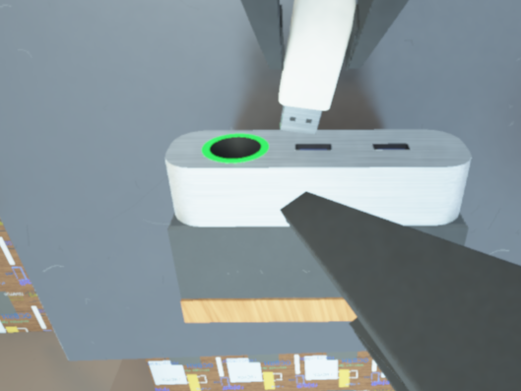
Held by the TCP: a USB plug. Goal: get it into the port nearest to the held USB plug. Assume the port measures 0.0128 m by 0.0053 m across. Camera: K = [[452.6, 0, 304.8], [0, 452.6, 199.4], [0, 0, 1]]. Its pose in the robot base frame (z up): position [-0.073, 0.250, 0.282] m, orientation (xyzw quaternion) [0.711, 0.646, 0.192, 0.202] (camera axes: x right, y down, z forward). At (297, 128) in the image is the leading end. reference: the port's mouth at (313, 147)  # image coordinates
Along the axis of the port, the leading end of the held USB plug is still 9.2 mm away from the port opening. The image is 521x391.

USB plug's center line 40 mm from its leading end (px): (322, 19)
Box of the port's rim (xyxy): [295, 143, 331, 150]
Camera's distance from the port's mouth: 16.2 cm
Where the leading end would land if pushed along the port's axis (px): (298, 152)

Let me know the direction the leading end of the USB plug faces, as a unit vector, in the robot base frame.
[0.91, -0.26, -0.33]

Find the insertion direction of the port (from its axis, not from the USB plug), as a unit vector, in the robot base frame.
[1.00, -0.09, 0.00]

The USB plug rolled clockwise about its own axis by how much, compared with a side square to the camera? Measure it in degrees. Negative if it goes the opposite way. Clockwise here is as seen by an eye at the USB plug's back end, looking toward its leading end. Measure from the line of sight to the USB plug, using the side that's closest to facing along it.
-8

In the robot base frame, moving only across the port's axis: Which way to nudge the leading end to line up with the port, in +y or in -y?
+y

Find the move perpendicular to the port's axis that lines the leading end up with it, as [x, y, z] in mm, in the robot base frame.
[0.5, 5.4, -4.4]

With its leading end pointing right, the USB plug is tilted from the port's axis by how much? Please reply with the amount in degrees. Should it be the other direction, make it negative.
-10

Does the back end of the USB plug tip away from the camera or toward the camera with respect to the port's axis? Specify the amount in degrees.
Toward, 20°

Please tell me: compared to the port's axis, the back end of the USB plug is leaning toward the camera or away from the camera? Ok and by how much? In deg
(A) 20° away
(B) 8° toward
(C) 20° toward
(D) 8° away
C

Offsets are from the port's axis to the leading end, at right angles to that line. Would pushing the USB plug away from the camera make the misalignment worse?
No

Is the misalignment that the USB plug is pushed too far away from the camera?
No
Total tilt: 22°
